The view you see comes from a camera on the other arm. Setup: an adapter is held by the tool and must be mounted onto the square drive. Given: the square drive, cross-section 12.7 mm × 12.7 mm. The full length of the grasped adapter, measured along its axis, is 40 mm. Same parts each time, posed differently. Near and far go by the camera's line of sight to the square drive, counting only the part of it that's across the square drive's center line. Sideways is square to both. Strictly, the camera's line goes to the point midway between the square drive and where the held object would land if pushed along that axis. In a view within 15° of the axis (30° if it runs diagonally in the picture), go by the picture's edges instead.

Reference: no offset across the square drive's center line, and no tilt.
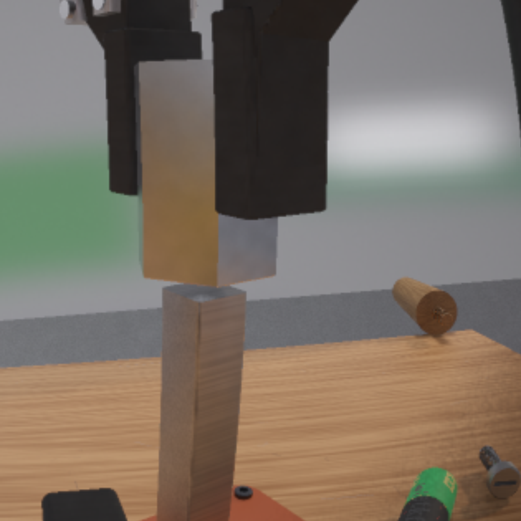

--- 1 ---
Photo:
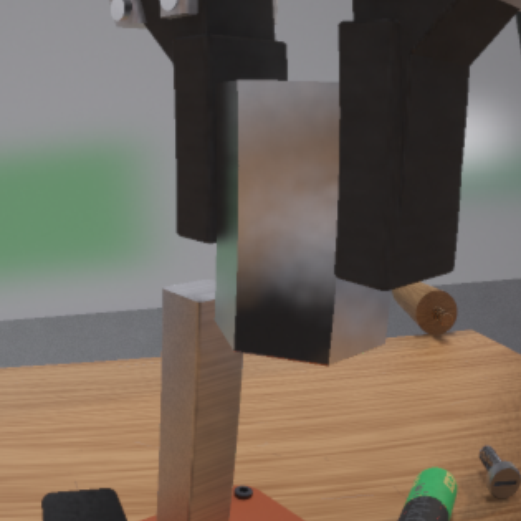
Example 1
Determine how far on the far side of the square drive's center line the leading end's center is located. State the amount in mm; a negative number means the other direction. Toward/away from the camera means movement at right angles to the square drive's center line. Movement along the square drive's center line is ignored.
-24.2
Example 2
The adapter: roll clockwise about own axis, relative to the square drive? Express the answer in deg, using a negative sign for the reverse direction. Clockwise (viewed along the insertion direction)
-2.1
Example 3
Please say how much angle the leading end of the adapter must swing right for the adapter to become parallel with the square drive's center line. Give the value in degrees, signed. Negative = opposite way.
0.0
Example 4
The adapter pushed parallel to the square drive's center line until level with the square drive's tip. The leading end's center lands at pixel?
(297, 334)
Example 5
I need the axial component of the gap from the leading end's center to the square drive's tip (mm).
0.1 mm

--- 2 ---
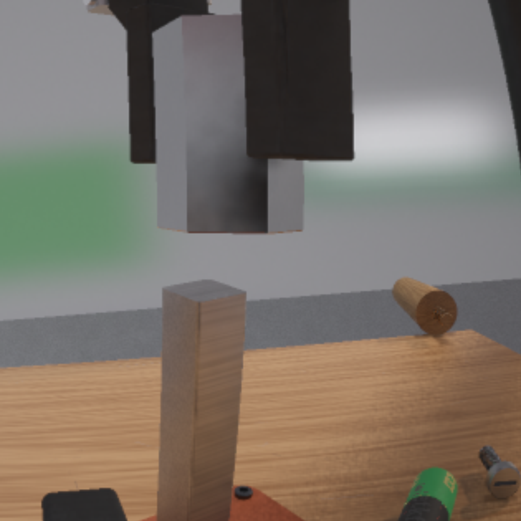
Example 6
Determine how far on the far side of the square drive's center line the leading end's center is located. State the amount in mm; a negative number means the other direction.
2.0
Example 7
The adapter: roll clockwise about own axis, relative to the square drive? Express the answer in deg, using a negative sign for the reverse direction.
-16.7
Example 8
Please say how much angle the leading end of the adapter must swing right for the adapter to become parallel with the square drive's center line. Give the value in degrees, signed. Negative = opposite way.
-0.5
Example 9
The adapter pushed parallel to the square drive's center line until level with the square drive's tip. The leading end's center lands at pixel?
(228, 288)
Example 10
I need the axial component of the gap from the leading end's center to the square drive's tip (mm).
12.0 mm

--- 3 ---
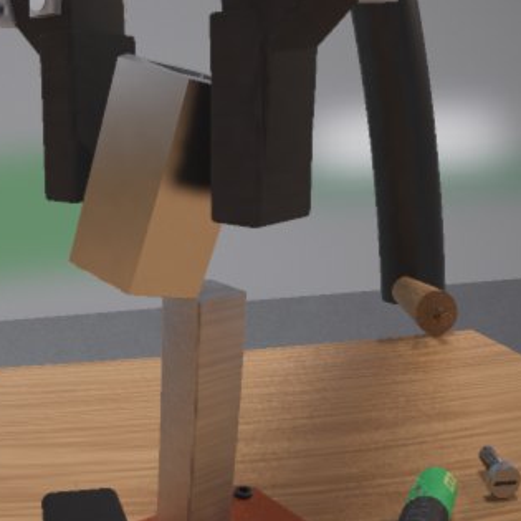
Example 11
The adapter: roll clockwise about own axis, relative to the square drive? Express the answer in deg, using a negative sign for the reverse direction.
7.9
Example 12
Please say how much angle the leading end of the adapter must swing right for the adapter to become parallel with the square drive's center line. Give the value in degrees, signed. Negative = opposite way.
16.0
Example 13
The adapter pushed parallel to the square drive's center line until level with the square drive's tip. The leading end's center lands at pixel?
(136, 289)
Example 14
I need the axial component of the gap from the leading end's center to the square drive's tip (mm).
4.4 mm

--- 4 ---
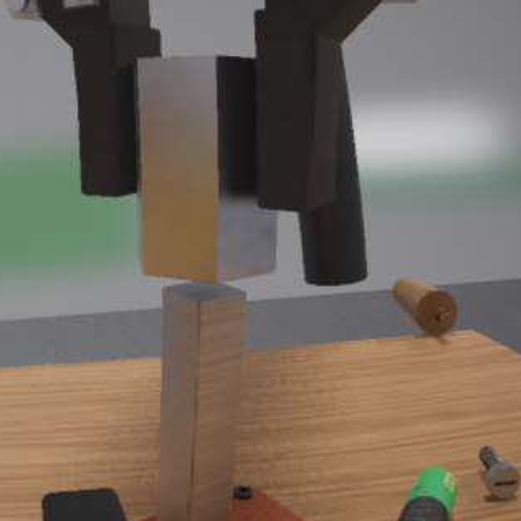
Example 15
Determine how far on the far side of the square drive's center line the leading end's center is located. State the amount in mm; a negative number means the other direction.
-0.1
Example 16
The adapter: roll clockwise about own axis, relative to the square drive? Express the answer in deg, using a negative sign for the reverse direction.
0.0
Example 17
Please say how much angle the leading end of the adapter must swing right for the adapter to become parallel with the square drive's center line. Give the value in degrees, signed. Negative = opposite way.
-0.1
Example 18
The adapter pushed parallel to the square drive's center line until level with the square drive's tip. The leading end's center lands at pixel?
(203, 290)
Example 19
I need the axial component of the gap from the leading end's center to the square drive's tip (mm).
5.1 mm

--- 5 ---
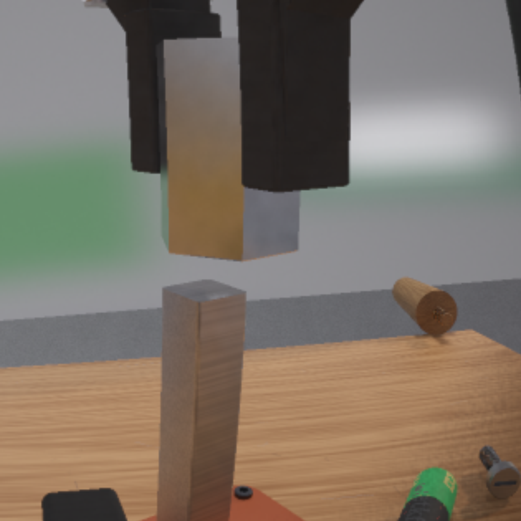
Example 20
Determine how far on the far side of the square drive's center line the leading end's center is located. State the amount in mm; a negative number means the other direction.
3.2
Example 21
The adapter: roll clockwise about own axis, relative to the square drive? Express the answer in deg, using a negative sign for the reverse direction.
0.0
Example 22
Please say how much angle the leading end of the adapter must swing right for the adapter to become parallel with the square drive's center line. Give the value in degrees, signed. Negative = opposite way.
-0.1
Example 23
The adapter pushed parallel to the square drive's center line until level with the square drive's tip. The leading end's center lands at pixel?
(226, 286)
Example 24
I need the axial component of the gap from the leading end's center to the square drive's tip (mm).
8.8 mm

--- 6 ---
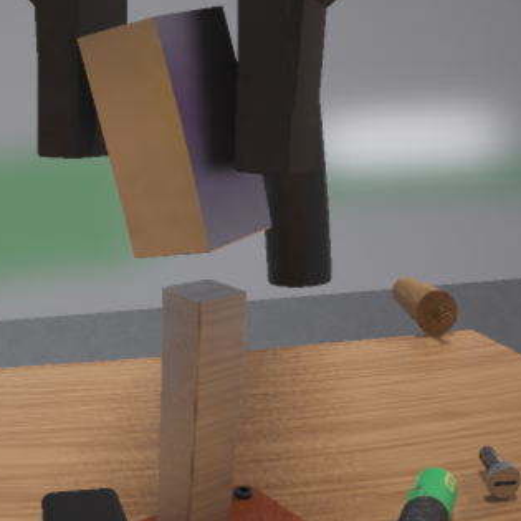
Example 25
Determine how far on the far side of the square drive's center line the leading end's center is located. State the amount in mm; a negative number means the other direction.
-5.2
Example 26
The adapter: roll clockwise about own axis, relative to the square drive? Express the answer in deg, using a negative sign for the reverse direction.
0.8
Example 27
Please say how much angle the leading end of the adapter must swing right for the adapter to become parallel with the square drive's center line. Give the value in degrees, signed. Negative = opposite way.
-12.1
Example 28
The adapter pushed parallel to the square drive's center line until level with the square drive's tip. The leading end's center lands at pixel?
(197, 297)
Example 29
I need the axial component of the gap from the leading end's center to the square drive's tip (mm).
12.4 mm

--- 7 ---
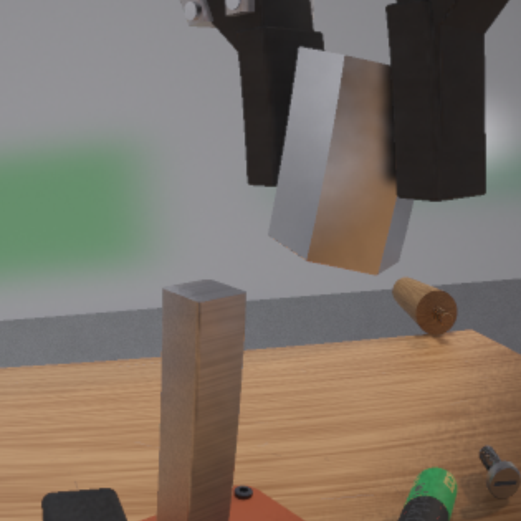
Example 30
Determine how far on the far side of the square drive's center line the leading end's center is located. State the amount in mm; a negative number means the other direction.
12.4
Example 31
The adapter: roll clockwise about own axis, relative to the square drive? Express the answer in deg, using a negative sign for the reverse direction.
-18.3
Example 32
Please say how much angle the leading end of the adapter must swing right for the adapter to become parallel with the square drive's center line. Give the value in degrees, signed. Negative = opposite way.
9.2
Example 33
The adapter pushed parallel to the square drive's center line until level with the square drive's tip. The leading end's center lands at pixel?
(332, 281)
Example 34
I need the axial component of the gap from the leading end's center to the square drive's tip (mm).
7.0 mm
